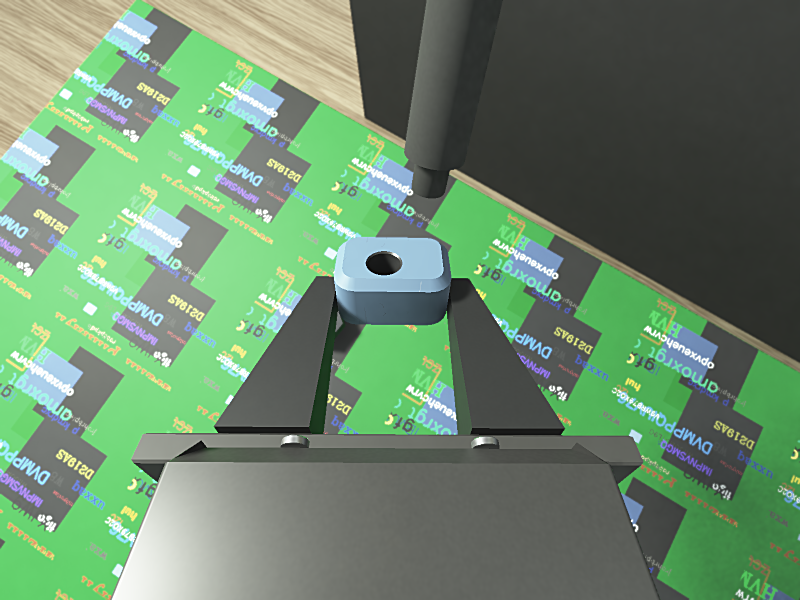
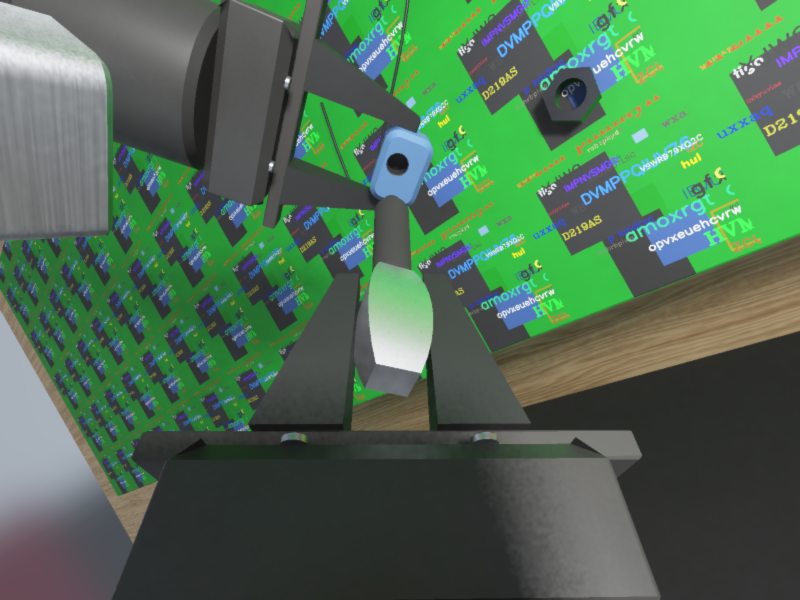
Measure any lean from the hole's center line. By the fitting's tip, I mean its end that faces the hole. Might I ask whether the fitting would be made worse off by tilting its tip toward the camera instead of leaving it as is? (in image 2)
Yes
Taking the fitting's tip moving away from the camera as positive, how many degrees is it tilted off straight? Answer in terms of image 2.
-6°
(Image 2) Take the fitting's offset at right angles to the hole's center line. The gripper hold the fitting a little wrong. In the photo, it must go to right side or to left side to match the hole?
Right side
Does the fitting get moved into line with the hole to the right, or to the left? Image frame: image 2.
right
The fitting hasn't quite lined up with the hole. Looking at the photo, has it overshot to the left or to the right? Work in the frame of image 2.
It has overshot to the left.
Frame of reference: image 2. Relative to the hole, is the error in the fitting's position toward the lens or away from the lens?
Away from the lens
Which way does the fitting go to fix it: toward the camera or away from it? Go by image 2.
Toward the camera, 10.0 mm.
